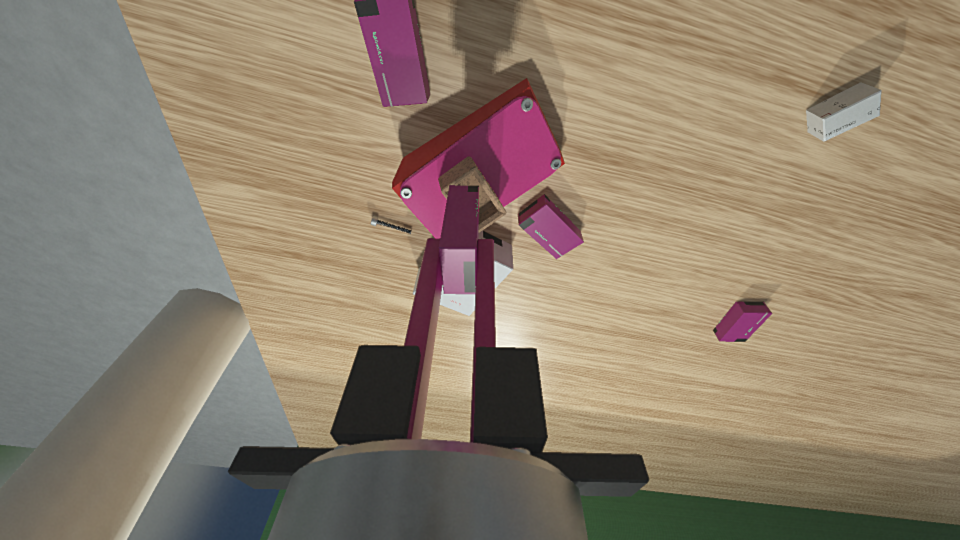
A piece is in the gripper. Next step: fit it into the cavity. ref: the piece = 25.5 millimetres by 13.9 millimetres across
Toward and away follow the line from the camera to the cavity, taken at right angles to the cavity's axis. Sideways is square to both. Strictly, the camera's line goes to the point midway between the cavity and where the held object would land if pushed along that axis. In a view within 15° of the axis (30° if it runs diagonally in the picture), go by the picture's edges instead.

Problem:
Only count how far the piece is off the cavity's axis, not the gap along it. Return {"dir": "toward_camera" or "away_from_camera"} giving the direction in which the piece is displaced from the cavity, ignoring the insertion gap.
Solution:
{"dir": "toward_camera"}
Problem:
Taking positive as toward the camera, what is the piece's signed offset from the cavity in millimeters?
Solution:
+8 mm
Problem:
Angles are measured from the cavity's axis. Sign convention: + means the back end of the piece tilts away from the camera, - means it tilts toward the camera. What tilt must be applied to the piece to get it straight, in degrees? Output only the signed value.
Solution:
-3
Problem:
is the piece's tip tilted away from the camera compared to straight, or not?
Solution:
no
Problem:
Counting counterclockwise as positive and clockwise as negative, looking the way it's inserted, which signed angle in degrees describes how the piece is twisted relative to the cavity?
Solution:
-32°
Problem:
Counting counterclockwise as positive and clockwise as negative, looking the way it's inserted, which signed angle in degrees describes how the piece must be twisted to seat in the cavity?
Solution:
32°
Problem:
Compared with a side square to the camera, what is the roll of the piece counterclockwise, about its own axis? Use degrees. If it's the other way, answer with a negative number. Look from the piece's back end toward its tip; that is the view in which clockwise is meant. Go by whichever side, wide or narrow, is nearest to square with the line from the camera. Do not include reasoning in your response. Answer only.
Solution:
6
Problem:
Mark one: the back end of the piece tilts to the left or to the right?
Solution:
left
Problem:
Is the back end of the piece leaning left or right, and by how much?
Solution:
Left, 14°
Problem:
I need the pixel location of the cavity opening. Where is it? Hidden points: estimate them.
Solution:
(475, 202)
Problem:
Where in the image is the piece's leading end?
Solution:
(464, 207)
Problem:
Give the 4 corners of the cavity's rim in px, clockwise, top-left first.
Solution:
(449, 192), (473, 175), (499, 212), (476, 227)
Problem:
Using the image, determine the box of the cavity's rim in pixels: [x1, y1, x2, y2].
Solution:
[449, 175, 499, 227]
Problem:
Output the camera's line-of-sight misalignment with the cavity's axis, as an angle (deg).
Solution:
26 deg
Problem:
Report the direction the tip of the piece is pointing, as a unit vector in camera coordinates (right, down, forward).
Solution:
[0.02, -0.68, 0.73]
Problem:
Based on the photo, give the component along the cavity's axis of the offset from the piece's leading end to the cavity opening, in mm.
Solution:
17 mm
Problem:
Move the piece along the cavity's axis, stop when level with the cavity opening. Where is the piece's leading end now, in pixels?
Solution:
(459, 194)
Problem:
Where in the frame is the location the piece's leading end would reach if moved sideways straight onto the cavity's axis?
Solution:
(481, 216)
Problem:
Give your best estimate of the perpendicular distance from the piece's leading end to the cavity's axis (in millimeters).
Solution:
10 mm
